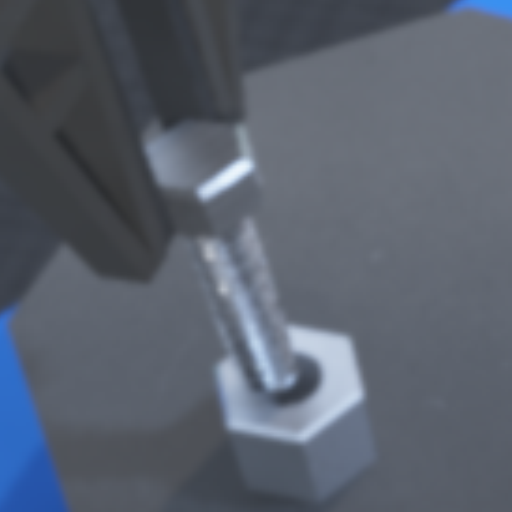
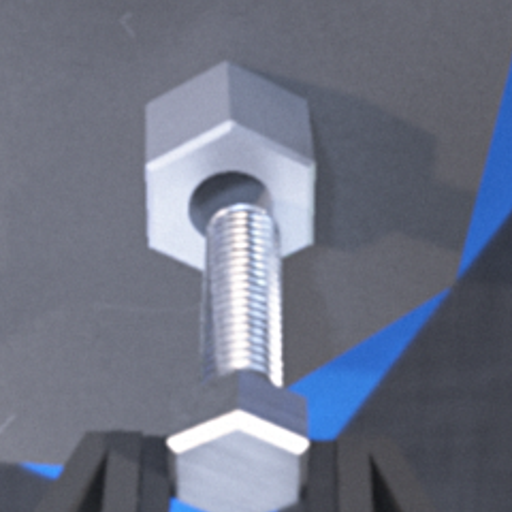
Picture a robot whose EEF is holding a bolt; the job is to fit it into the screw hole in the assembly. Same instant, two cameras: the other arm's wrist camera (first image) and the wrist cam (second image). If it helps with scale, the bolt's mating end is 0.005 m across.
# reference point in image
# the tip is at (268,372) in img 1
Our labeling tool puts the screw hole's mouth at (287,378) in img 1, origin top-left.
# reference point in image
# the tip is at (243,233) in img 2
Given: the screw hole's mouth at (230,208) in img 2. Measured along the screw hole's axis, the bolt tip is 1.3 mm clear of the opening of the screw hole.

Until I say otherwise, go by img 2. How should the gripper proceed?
Swing the bolt's rear end 3.0° to the right and 4.2° toward the viewer, pivoting on its tip. Move the bolt 0.7 mm to the left and 1.1 mm toward the viewer. Then push it straight in.

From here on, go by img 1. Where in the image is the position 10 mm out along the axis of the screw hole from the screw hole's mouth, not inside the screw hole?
(264,293)

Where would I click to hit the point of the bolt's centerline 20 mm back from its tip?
(201,179)

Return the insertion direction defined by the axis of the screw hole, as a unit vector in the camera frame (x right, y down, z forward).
[0.04, 0.54, 0.84]

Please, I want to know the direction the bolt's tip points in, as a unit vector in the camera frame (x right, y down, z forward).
[0.10, 0.59, 0.80]

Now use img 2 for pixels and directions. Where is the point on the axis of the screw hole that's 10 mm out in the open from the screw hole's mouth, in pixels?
(235,296)

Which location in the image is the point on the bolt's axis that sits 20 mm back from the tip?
(238,447)

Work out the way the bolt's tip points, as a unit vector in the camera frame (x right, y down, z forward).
[0.02, -0.70, 0.71]

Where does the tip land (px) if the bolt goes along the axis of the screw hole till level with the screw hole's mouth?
(242,222)

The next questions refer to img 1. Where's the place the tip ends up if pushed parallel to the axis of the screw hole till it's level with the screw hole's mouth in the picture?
(271,383)
